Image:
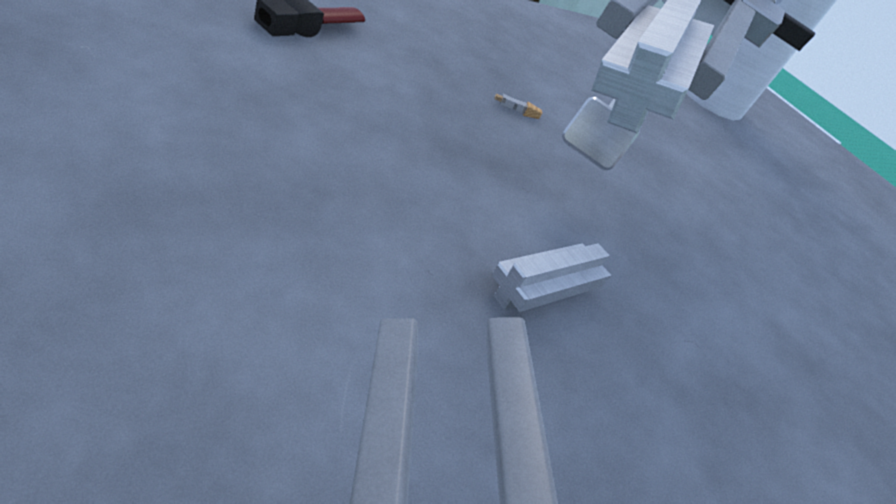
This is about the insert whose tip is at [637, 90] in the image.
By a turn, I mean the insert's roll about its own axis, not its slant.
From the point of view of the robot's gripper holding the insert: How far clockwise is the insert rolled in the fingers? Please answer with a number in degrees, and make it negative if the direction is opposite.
15

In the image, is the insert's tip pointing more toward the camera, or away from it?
toward
